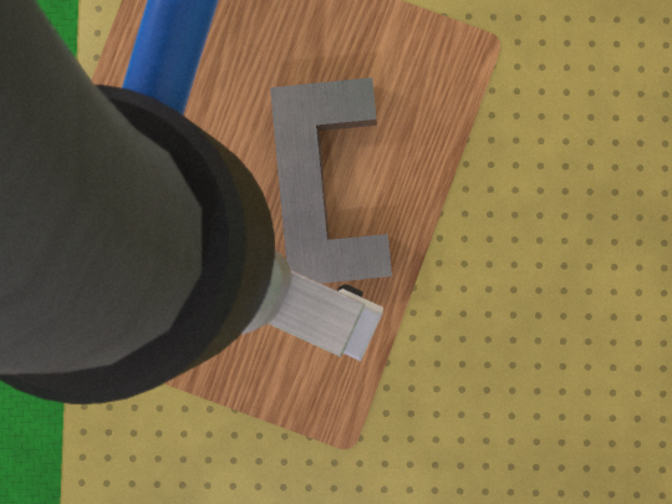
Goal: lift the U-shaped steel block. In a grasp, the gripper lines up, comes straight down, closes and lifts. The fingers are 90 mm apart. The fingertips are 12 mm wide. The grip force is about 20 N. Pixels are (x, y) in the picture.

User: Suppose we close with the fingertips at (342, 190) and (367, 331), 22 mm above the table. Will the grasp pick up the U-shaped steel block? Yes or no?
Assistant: No
